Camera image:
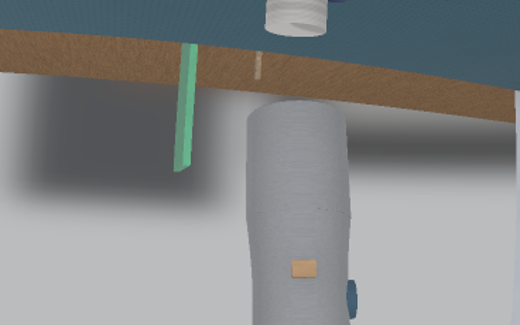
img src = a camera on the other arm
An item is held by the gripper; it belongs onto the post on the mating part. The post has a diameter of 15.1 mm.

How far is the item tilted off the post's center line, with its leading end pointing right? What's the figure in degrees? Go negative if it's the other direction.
-4
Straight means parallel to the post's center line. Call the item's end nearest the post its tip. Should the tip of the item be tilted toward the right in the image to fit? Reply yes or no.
yes
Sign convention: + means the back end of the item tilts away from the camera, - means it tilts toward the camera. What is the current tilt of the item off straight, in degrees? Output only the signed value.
-20
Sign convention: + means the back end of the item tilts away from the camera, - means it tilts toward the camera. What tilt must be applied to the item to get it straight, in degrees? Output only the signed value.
+20
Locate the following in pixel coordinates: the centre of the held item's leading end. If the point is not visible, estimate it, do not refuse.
[295, 120]
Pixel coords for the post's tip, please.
[295, 30]
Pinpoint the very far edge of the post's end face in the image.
[295, 36]
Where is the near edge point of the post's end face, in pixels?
[295, 22]
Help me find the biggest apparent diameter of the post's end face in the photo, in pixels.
61
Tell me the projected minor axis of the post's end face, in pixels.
14
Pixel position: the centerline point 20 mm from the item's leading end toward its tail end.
[298, 201]
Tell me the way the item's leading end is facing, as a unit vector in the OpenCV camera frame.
[-0.02, -0.95, 0.31]
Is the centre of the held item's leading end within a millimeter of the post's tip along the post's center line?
No
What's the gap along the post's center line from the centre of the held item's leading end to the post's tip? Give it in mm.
22.5 mm
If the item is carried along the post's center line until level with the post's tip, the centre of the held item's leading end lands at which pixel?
[301, 28]
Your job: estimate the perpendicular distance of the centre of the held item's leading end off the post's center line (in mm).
2.3
